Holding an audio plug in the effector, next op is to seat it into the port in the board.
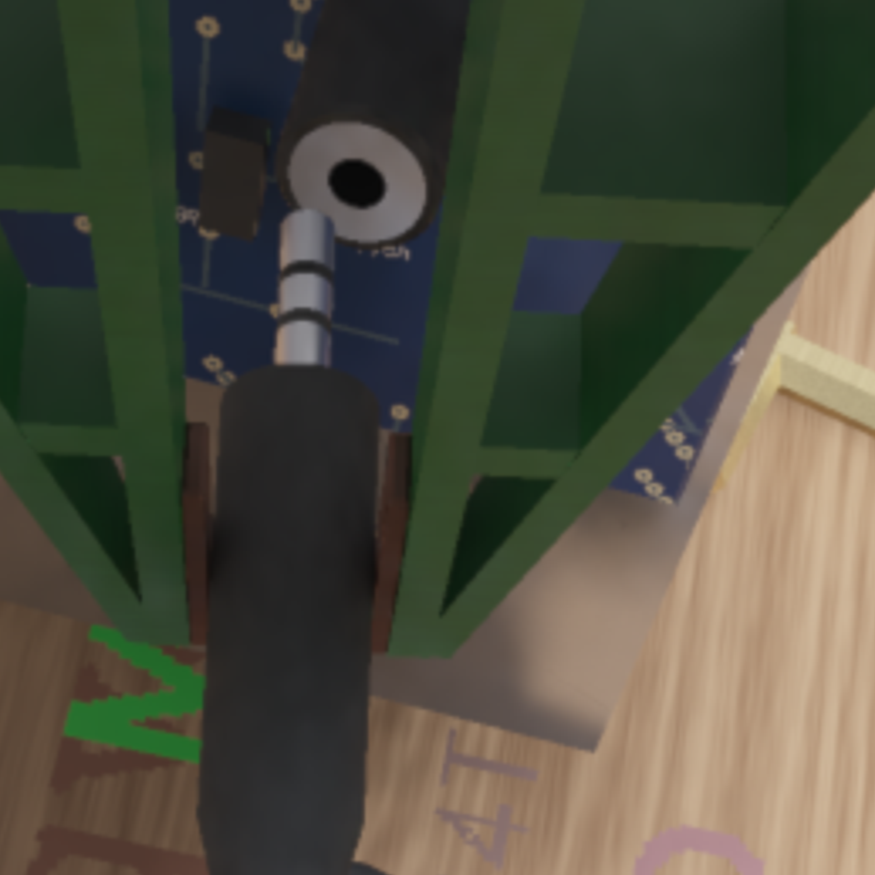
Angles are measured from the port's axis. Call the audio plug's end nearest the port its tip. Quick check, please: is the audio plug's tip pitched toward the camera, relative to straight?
Yes

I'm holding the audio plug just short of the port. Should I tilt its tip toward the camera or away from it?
Away from the camera.

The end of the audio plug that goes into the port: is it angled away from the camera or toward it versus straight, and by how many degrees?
Toward the camera, 8°

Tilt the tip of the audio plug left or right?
Right

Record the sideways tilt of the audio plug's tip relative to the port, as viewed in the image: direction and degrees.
Left, 12°

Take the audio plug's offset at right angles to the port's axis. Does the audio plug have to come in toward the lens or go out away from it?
out

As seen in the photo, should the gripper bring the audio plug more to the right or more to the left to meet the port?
It should bring it more to the right.

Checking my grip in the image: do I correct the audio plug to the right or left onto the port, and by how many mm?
Right, 2.3 mm

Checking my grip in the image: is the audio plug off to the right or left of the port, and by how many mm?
Left, 2.3 mm
